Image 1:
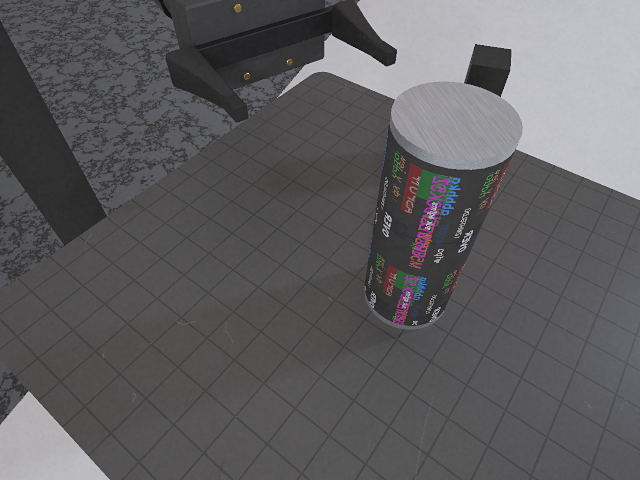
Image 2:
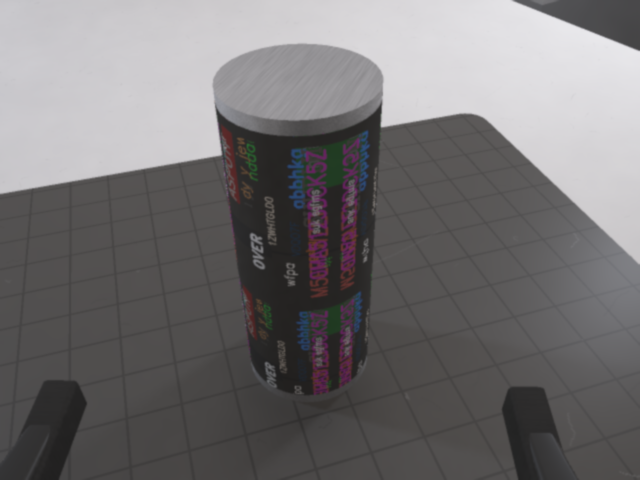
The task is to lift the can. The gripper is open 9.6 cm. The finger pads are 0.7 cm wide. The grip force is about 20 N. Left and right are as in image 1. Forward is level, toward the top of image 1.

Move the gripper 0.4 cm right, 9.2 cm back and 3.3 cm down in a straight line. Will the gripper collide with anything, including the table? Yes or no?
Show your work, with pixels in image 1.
Path of the gripper's tip: (322, 84) to (329, 245)
Height above the table: 10.2 cm to 6.9 cm
After 8.5 cm, a finger hits the can at (399, 188).
Answer: Yes
